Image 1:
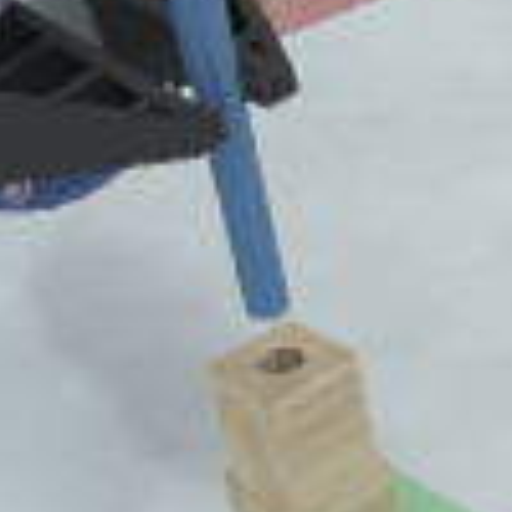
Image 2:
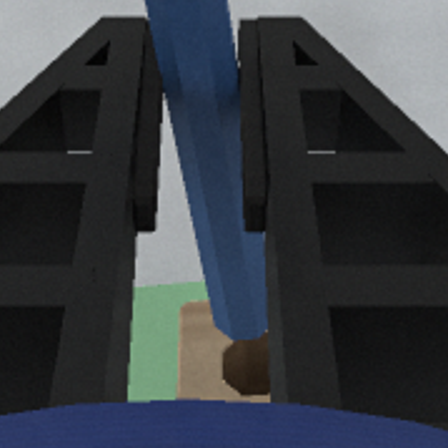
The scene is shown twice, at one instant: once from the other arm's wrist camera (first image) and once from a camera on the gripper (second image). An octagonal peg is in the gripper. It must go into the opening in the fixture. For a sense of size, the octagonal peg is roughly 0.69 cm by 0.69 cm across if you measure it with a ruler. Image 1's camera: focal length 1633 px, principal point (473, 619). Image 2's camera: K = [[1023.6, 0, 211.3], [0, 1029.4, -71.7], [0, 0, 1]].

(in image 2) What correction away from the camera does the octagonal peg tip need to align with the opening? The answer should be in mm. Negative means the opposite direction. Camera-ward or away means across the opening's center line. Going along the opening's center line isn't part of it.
0
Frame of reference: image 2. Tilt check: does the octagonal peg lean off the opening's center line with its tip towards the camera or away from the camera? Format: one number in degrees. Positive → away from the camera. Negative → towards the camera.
-0.2
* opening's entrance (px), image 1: (280, 359)
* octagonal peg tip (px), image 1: (269, 309)
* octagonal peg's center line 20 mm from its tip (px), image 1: (242, 196)
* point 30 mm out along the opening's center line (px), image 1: (241, 193)
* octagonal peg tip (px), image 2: (245, 313)
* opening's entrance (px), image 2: (255, 362)
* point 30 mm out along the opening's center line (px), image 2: (222, 187)
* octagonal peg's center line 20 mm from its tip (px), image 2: (222, 191)
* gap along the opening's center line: 9 mm
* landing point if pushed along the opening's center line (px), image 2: (254, 363)
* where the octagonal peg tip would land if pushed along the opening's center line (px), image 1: (280, 359)
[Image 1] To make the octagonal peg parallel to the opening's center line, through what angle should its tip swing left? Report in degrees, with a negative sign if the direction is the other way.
0.0
